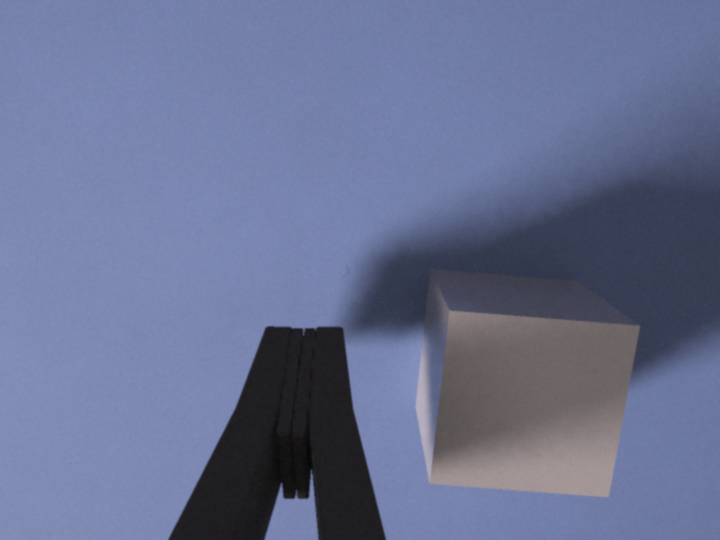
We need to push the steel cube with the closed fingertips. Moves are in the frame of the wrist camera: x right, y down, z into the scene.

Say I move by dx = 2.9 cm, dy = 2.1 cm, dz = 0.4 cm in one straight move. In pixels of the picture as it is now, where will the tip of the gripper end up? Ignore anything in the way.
(463, 468)

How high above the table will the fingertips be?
1.2 cm

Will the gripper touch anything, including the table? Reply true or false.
true
